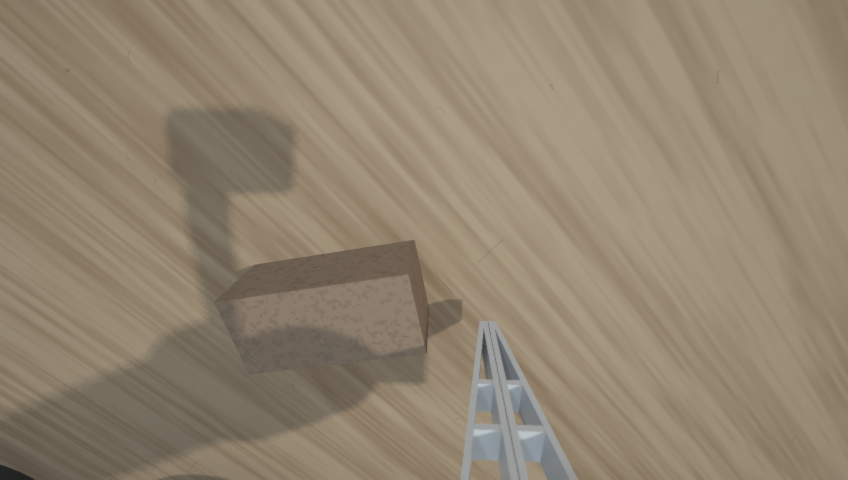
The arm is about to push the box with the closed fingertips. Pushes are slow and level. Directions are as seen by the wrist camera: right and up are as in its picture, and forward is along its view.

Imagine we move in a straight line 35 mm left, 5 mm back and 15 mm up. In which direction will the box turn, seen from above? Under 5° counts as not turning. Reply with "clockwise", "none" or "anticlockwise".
anticlockwise
